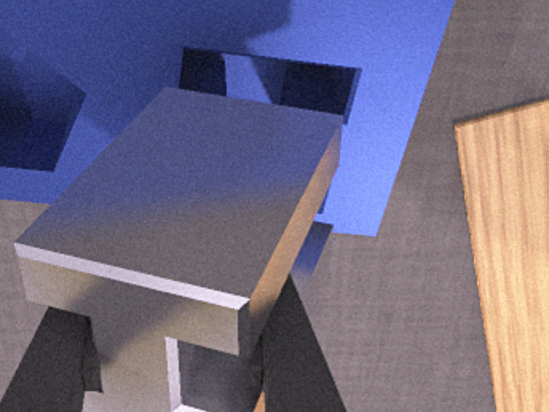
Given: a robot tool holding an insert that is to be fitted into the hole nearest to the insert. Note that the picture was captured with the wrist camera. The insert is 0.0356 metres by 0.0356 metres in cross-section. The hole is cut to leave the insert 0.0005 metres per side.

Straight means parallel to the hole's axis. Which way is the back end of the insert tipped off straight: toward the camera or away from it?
The back end is tipped toward the camera.
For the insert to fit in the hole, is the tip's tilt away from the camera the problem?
Yes
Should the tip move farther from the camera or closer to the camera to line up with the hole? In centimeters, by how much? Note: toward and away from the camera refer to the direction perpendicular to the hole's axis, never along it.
0.05 cm farther
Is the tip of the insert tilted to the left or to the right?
The tip is tilted to the right.
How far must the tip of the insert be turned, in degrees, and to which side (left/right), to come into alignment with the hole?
21 degrees, left
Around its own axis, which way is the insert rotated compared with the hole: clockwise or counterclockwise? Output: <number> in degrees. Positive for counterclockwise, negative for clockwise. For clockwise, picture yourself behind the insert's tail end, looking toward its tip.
9
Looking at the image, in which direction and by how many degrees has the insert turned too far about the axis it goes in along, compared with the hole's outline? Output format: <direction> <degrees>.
counterclockwise 9
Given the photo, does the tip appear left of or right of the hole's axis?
Left
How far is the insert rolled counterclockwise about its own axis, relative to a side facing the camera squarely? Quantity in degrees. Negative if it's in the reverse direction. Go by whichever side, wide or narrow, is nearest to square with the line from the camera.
26
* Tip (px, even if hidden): (252, 176)
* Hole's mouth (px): (256, 136)
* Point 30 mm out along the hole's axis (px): (265, 219)
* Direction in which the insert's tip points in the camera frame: [0.34, -0.55, 0.77]
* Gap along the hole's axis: 1.59 cm
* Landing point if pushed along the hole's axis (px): (248, 135)
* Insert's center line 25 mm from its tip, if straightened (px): (259, 256)
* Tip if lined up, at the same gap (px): (260, 177)
